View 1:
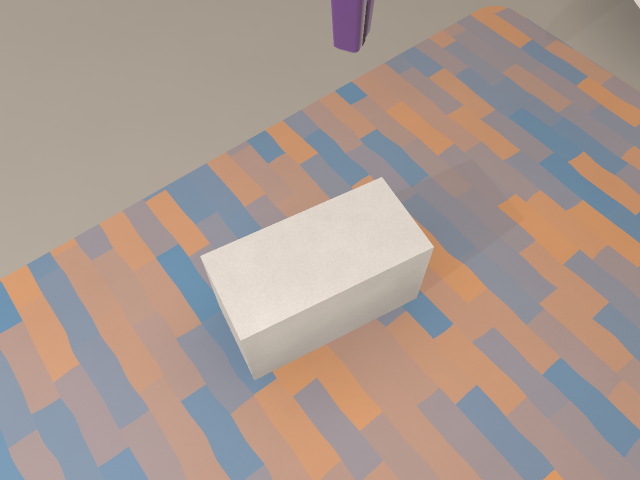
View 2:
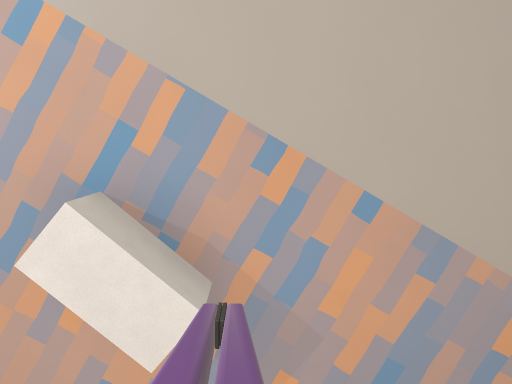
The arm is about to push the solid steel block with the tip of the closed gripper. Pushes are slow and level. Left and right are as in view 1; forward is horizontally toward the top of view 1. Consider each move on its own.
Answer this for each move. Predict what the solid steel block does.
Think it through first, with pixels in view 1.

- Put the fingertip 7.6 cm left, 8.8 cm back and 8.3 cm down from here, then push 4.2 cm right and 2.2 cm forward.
Center of mass: (318, 279)
Path: (159, 362) to (268, 310)
Looking along the push, its line passes 0.1 cm left of the center of mass.
That leaves almost no lever to turn it.
Answer: It slides along with almost no turn.

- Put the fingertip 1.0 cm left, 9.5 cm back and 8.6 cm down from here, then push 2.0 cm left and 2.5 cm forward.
Center of mass: (318, 279)
Path: (322, 381) to (275, 322)
Looking along the push, its line passes 2.3 cm left of the center of mass.
Pushing on the left turns it clockwise.
Answer: It slides, and turns clockwise by about 30° (seen from above).

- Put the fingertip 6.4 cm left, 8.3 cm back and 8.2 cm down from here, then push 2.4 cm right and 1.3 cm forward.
Center of mass: (318, 279)
Path: (187, 349) to (250, 319)
The line of the push goes through the center of mass.
That leaves almost no lever to turn it.
Answer: It slides along with almost no turn.
